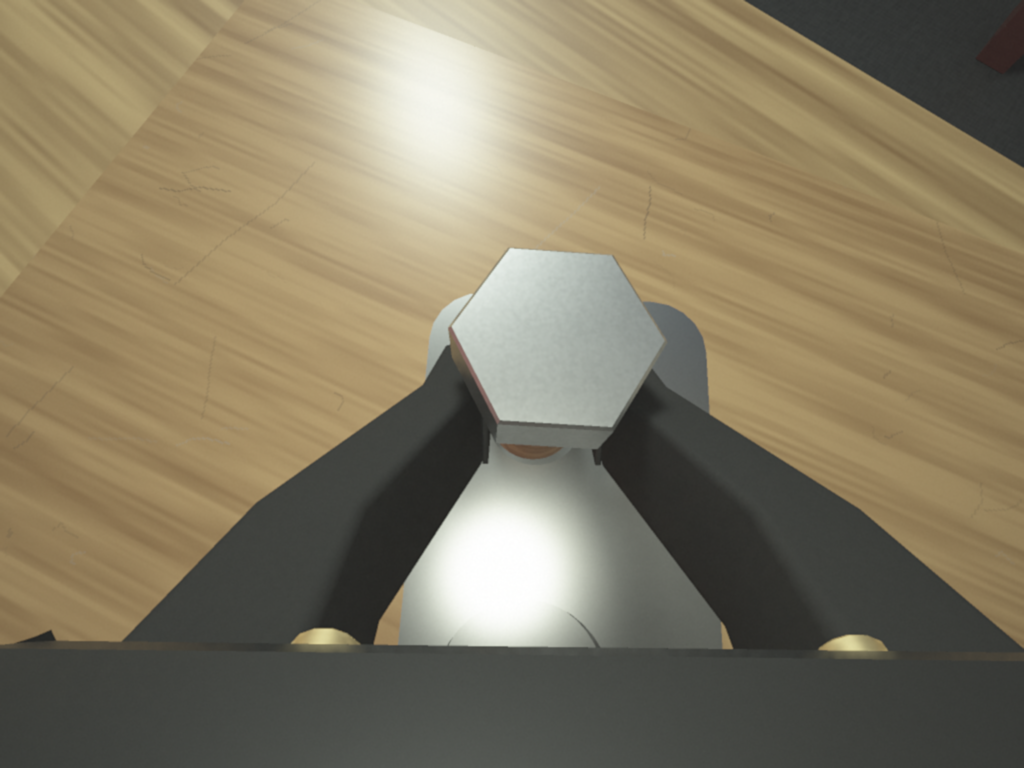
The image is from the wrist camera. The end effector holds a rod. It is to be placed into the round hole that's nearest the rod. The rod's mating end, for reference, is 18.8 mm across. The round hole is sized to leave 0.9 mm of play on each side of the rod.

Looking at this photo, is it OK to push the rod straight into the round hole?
Yes. It's lined up and straight, so slide it straight in.
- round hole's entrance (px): (534, 418)
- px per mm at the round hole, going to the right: 4.5
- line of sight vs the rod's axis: 15°
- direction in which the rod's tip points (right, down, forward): [-0.05, 0.31, 0.95]
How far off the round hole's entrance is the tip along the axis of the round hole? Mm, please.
Unclear from nearly end-on: roughly 0 to 10 mm. A look from the side would settle it.
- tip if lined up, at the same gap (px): (535, 416)
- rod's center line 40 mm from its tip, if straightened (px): (545, 350)
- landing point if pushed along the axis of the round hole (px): (532, 419)
